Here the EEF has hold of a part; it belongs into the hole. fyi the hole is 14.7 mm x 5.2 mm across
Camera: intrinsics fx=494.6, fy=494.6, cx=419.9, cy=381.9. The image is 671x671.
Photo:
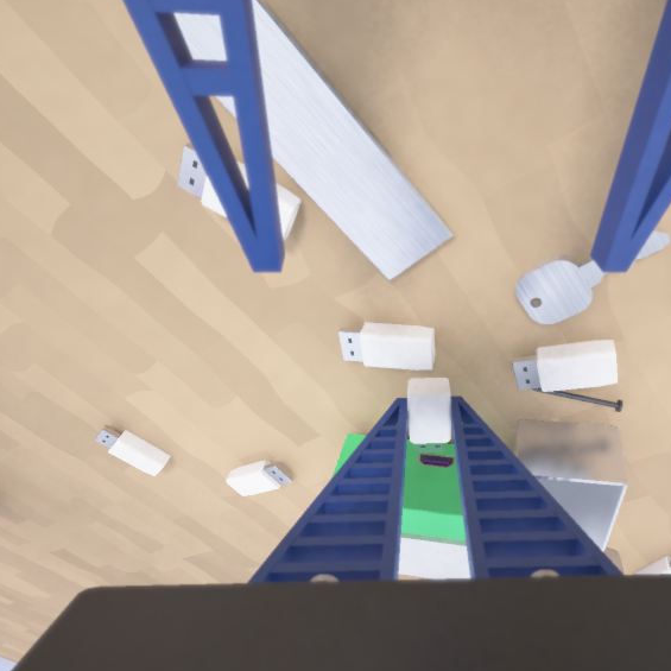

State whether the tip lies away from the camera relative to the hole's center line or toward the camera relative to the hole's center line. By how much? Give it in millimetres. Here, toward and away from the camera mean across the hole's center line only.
Toward, 2.9 mm
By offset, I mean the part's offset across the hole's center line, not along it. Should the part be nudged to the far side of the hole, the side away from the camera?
Yes
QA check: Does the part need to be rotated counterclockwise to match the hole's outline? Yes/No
No
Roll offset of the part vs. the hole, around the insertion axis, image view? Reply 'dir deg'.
ccw 9.8
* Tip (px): (430, 448)
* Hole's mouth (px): (436, 460)
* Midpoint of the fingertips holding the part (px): (429, 404)
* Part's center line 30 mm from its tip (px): (428, 397)
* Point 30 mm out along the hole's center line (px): (435, 413)
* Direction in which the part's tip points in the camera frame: [0.03, 0.73, 0.68]
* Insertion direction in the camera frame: [0.03, 0.73, 0.68]
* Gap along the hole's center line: 11.7 mm
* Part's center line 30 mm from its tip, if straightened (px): (428, 397)
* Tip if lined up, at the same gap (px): (435, 443)
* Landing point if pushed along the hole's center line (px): (430, 466)
